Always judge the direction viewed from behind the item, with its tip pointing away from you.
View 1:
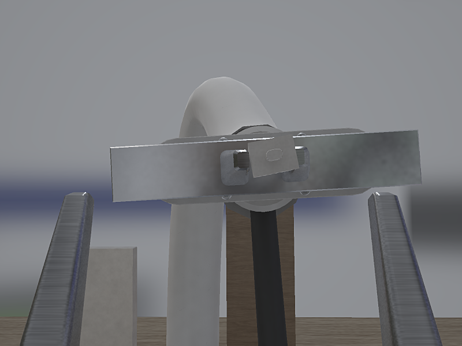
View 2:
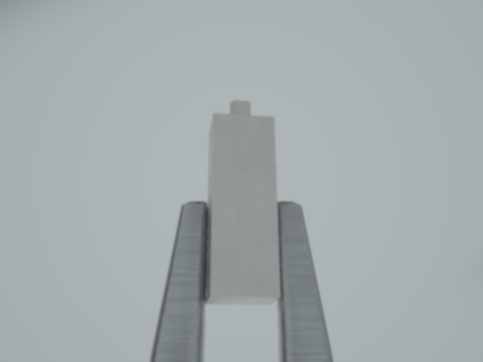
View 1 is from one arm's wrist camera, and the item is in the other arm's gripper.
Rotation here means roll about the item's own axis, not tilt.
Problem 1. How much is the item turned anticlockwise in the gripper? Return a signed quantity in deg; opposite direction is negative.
-8
